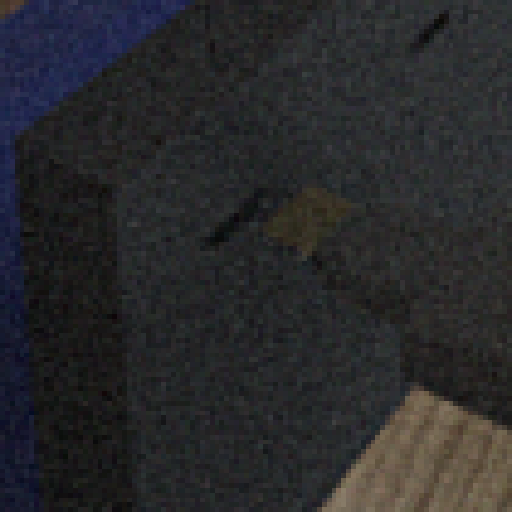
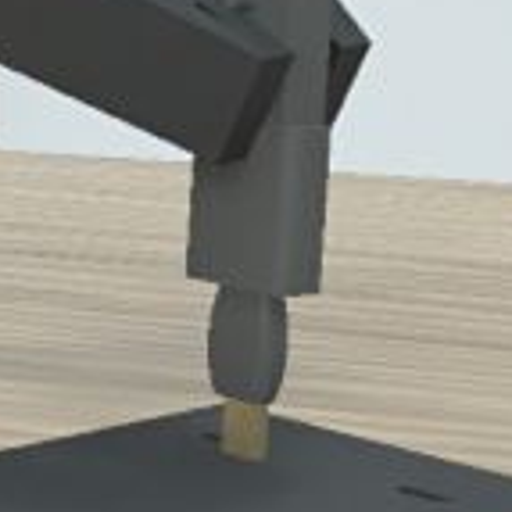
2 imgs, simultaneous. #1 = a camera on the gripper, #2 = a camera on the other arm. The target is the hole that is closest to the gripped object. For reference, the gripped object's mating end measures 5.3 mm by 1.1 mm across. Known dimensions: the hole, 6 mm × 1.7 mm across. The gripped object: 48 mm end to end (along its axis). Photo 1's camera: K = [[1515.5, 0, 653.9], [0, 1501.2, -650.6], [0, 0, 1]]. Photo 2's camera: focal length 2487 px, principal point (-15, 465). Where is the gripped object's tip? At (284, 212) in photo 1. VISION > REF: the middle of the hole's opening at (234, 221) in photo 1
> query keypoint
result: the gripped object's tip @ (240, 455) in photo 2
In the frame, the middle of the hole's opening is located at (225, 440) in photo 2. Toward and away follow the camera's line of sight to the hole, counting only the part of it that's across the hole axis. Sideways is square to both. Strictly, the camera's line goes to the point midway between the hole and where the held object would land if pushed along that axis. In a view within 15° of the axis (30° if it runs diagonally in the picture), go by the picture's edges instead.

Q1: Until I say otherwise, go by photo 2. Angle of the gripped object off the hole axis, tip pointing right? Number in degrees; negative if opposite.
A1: -2

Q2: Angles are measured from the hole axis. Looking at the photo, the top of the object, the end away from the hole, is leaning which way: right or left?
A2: right

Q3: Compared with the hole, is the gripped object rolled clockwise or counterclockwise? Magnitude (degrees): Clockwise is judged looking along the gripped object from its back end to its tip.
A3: Hard to tell from this view: somewhere between 26 deg clockwise and 2 deg counterclockwise. I'd look again from closer, or from another side.

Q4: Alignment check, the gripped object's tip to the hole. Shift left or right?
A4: Left

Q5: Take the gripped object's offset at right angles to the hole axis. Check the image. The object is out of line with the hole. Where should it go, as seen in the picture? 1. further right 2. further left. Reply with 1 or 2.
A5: 2

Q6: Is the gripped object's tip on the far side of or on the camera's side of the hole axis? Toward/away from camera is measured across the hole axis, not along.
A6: Camera's side

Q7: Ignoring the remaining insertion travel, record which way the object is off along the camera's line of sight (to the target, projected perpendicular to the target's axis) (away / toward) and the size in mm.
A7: Toward, 5.5 mm

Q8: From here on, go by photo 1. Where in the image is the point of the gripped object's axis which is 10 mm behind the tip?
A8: (395, 260)

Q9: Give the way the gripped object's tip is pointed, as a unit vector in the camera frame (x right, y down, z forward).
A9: [-0.89, -0.07, 0.46]

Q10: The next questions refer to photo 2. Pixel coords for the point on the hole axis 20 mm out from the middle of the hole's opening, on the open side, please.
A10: (232, 221)

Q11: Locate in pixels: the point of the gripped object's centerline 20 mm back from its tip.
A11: (255, 230)

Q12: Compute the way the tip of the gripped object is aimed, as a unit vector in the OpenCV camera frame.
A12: [-0.04, 0.97, 0.23]

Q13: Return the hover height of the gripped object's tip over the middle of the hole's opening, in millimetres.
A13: 0.1

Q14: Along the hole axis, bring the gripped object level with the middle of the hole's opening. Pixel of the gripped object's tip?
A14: (240, 456)

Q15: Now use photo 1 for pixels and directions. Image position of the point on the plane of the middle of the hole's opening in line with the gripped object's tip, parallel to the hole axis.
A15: (282, 212)

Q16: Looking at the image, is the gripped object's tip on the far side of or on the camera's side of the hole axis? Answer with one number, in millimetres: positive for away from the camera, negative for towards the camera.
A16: 5.4

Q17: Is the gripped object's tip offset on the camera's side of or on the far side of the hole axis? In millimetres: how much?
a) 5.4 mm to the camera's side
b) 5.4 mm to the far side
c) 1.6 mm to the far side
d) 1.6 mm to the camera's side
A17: b
